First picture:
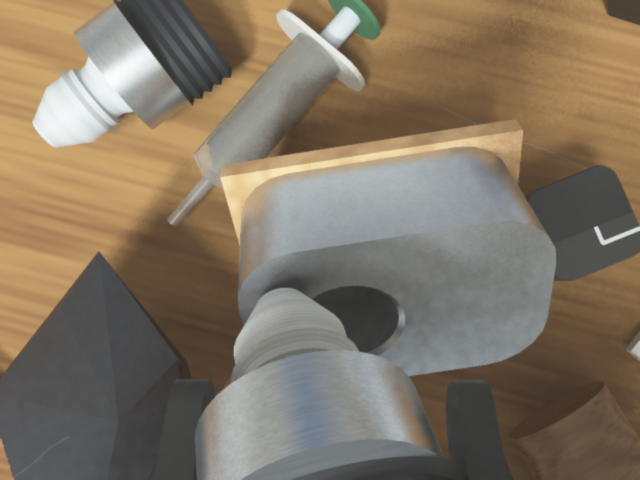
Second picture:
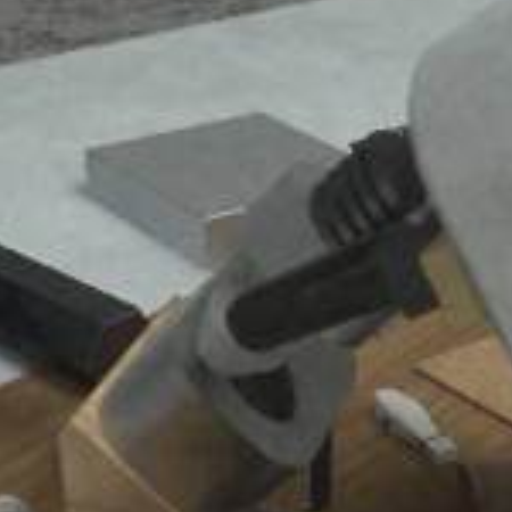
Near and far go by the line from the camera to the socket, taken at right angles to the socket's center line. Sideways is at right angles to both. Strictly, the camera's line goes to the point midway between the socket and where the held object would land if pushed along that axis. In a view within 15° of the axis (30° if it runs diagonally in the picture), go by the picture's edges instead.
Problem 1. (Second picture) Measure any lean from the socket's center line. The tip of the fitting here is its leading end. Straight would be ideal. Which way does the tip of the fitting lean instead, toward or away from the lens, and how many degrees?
Toward the lens, 8°
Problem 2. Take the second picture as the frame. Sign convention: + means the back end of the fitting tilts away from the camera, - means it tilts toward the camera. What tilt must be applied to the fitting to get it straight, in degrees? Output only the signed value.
-8
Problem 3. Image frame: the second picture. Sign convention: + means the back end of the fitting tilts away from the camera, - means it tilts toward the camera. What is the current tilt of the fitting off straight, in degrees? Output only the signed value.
+8
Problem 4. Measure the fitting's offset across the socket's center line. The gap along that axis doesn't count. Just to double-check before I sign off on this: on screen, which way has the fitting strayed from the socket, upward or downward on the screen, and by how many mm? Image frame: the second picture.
Upward, 9 mm
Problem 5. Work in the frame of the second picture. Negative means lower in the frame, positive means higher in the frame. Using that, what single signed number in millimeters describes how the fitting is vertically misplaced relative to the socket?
+9 mm
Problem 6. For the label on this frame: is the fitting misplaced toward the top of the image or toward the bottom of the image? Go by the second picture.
Top
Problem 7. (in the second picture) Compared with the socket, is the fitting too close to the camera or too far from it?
Too close
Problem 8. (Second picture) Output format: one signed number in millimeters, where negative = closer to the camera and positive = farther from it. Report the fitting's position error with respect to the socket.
-13
